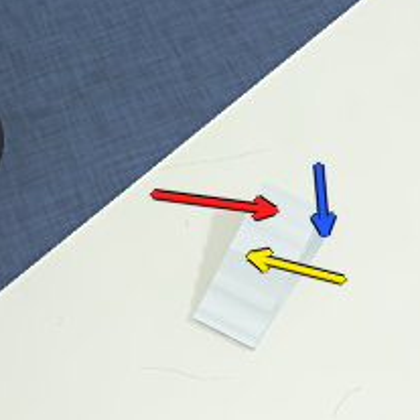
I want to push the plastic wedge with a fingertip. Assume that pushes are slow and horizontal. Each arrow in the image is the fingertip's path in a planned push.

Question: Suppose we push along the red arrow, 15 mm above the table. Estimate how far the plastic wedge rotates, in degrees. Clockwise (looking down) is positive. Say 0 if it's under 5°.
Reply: 36

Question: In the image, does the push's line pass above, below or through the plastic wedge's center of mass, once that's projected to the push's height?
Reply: Above it

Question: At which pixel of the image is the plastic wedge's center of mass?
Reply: (269, 255)

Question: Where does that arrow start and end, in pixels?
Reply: From (154, 194) to (273, 210)
